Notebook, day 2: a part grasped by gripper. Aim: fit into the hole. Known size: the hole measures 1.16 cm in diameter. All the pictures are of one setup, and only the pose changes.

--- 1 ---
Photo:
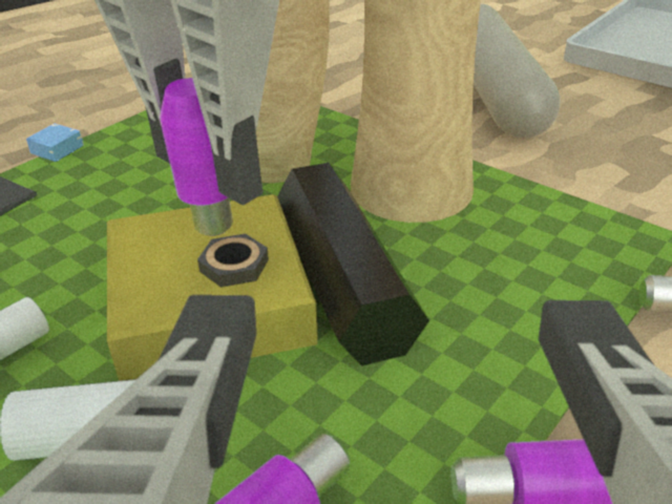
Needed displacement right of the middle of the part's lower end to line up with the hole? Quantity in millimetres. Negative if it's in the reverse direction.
4.2

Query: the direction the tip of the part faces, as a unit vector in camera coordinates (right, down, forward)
[0.04, 0.77, 0.63]

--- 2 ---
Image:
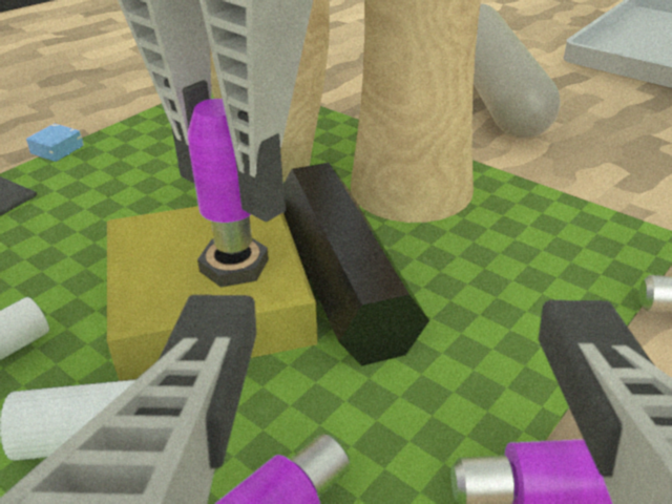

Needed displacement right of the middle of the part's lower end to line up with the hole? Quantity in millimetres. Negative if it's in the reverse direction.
-0.7

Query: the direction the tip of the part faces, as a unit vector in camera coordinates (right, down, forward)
[0.02, 0.80, 0.61]

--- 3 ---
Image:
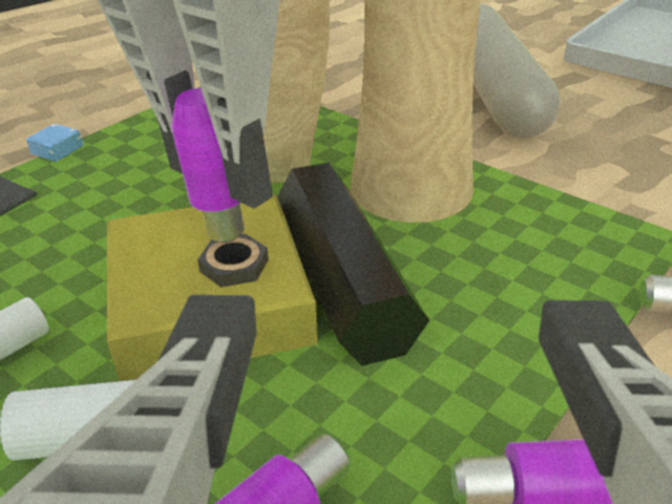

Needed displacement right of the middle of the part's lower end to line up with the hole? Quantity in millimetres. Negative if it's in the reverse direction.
0.9

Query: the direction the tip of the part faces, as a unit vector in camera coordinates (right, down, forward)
[0.08, 0.79, 0.61]

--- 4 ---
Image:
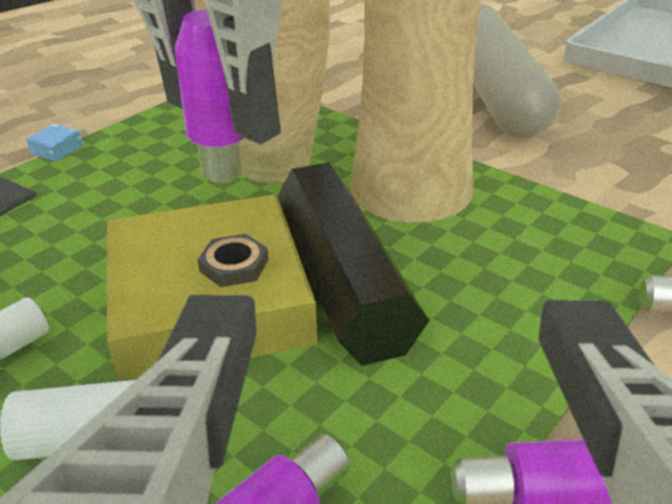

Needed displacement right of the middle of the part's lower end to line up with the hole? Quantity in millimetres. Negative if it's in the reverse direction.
0.0

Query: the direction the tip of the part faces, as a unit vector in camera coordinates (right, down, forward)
[-0.02, 0.77, 0.64]

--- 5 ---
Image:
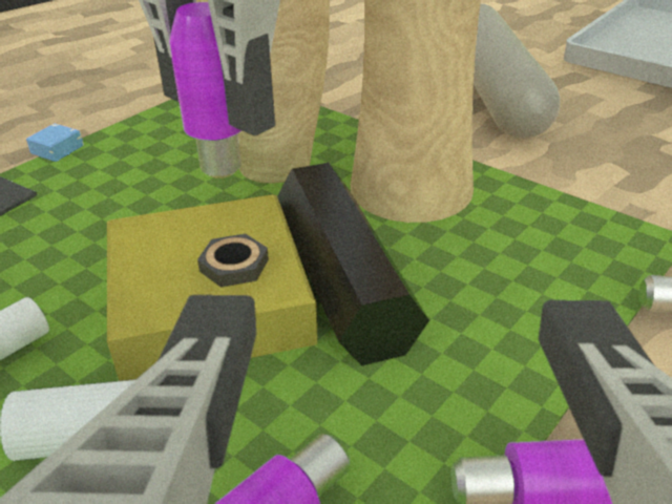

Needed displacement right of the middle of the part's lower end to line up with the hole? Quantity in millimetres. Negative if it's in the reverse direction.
0.0

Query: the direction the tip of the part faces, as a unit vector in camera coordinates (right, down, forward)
[0.02, 0.80, 0.61]

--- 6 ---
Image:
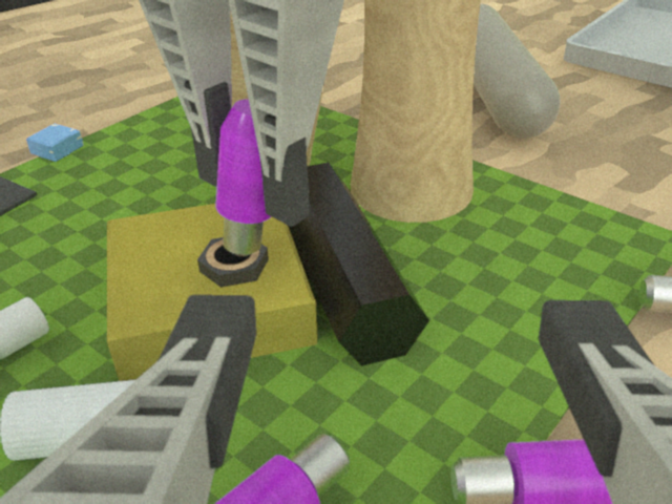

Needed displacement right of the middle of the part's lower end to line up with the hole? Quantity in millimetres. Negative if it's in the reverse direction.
-2.8

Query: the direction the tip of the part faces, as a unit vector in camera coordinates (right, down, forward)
[-0.15, 0.81, 0.56]

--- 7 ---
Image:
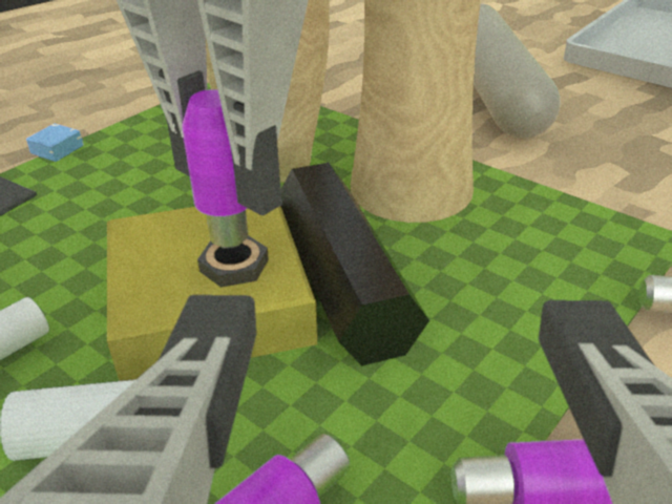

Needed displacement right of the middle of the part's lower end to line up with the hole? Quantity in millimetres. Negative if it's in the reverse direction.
0.3

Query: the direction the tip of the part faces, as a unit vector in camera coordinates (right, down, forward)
[0.01, 0.79, 0.61]

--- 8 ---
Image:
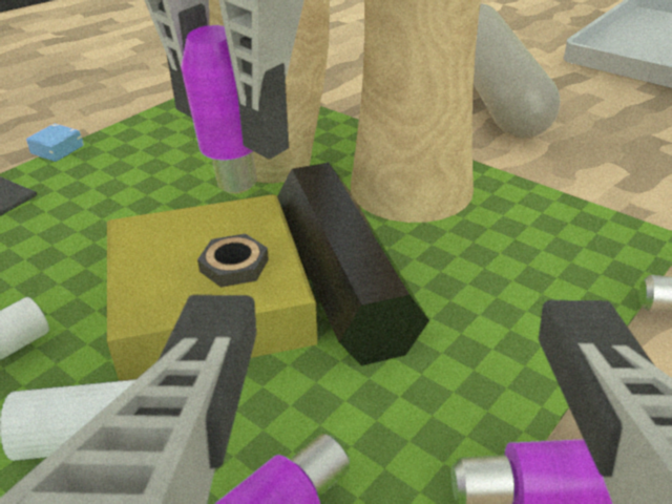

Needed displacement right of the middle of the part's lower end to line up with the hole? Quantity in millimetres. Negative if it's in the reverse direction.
-4.1

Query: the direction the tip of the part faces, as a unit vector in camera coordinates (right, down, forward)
[0.06, 0.75, 0.66]
